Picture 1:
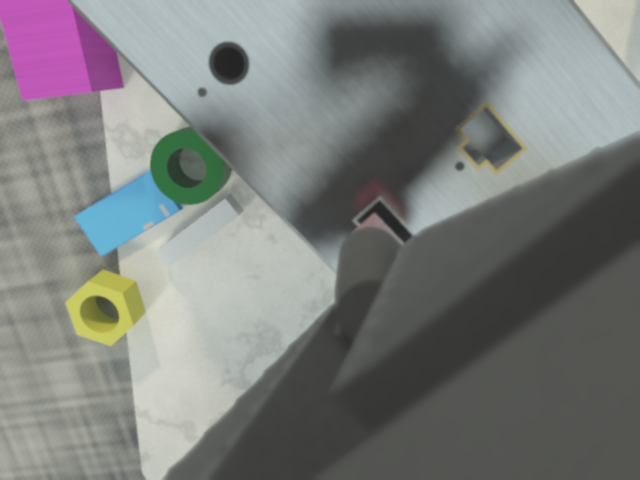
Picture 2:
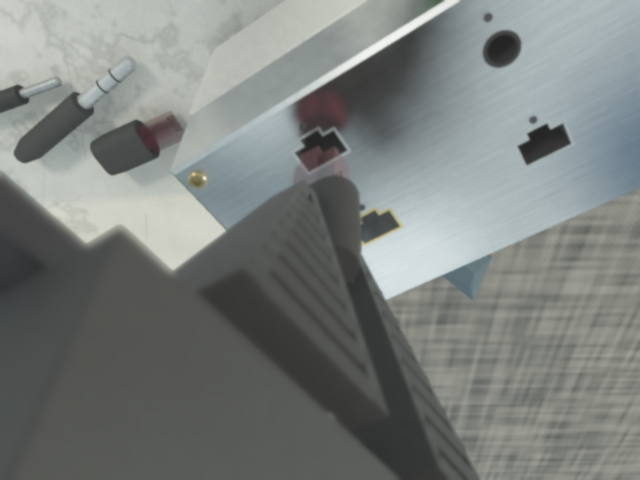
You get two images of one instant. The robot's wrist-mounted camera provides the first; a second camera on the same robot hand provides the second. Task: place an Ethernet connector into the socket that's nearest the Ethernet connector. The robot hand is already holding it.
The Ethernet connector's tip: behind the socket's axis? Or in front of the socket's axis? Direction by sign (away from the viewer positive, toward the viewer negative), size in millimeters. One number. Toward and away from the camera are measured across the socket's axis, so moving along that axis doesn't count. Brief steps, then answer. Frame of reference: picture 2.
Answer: Picture 2: leading end at (321, 166), socket at (321, 151)
Picture 1: leading end at (381, 241), socket at (386, 229)
Let g be the gap along the axis, d the offset away from picture 2's camera, and s the offset to the right in picture 2
s ≈ 0.1 mm
In picture 2 it looks 3.6 mm out along the axis: 0.5 g + 0.87 d = 3.6
In picture 1 it looks -1.1 mm across the axis (right is positive): 0.99 d - 0.14 s = -1.1
Solving: g = 9.1 mm, d = -1.1 mm
=> -1.1
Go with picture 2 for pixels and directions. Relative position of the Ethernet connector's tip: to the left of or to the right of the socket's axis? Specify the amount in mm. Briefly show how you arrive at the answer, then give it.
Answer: Leading end at (321, 166), socket at (321, 151)
Gap along the axis ≈ 9.0 mm
Pushed straight in, it lands at (321, 148)
Its miss has a component of 0.6 px to the right
Scale that way ≈ 3.86 px/mm
Offset = 0.6 / 3.86 = 0.2 mm
=> 0.2 mm right
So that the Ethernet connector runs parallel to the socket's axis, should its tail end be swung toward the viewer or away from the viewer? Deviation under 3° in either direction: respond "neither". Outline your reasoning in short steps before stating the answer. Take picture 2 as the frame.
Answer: Leading end at (321, 166)
10 mm back along its center line: (320, 189)
If it were straight, that would be at (322, 189)
The difference has a component of 0.7 px away from the viewer
At about 3.59 px/mm, that's 0.7 / 3.59 = 0.2 mm
Its tail end leans asin(0.2 / 10) = 1° that way, so its leading end points toward the viewer
=> neither
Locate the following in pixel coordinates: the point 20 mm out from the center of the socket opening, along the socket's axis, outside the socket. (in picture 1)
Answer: (387, 259)
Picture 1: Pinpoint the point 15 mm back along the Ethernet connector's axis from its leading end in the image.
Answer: (383, 269)
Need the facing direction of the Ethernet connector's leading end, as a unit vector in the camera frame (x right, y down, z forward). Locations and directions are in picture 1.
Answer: [0.08, -0.33, 0.94]
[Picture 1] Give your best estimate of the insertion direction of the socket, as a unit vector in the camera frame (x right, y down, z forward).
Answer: [0.10, -0.31, 0.95]
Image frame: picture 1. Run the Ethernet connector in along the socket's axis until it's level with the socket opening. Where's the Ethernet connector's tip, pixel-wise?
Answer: (381, 229)
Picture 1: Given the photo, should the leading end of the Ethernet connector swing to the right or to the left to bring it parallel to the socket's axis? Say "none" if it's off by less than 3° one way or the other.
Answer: none
